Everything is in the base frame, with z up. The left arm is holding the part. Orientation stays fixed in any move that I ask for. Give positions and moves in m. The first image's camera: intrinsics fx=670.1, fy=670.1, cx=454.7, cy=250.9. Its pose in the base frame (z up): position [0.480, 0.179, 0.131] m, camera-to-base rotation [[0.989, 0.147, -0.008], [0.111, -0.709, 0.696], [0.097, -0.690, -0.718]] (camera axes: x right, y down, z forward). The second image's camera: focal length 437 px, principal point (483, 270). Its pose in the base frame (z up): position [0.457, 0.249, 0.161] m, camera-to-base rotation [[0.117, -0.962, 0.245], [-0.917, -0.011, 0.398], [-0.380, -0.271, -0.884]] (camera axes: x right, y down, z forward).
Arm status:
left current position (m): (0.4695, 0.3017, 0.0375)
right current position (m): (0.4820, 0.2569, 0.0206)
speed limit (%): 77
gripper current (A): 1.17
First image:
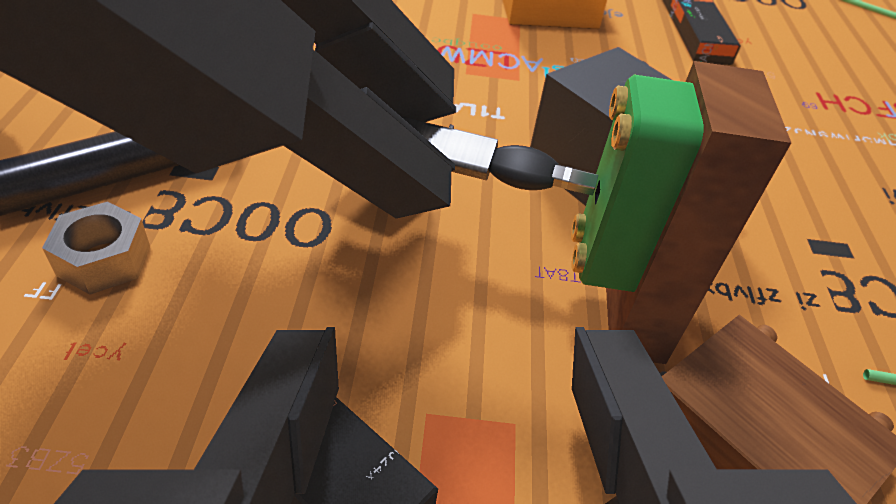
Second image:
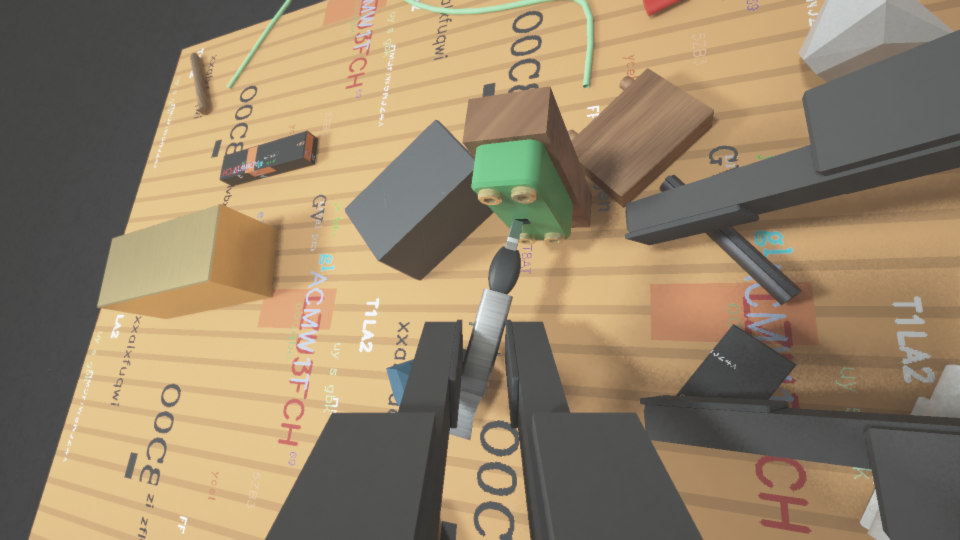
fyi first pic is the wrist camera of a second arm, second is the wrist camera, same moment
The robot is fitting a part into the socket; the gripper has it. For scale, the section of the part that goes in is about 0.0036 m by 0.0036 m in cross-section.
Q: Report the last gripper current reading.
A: 1.17 A
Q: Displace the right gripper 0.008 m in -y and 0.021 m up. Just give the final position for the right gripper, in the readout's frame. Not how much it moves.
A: (0.4820, 0.2489, 0.0416)
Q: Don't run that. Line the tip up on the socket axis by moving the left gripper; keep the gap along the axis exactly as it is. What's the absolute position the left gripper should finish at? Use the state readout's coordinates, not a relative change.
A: (0.4695, 0.3004, 0.0366)
